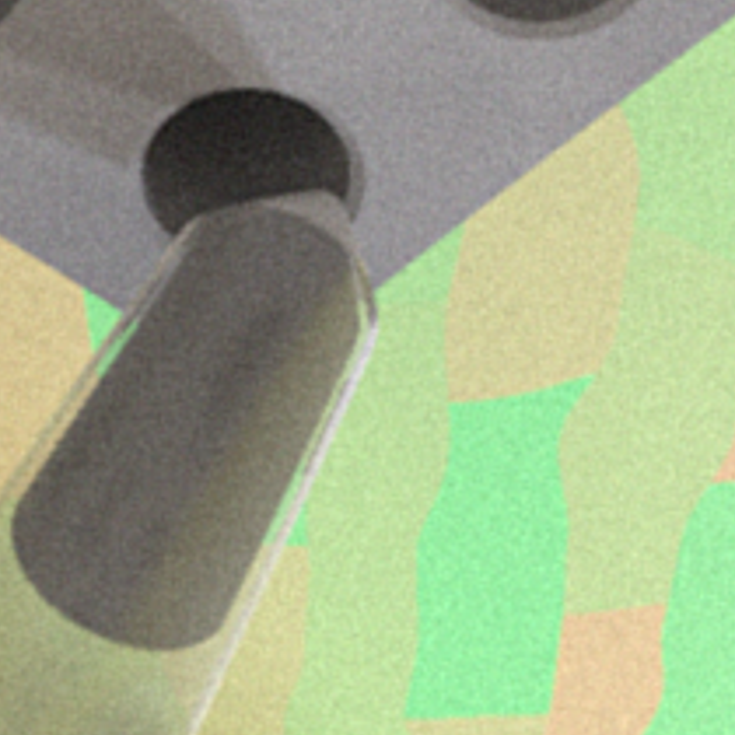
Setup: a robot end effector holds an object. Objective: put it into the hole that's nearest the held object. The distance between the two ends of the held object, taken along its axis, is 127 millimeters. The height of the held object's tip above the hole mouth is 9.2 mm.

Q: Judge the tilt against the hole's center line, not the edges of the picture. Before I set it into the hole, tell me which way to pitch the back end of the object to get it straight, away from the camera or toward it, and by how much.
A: Away from the camera by 7.8°
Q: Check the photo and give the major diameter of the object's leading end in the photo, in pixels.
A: 51 px
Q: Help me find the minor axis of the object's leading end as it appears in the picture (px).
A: 41 px
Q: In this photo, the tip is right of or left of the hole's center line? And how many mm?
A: Right, 9 mm
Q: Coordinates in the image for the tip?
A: [321, 212]
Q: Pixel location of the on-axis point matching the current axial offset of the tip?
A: [253, 221]
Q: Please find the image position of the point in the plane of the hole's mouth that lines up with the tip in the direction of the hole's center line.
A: [312, 175]
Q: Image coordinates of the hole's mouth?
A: [247, 184]
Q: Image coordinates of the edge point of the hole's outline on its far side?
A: [265, 266]
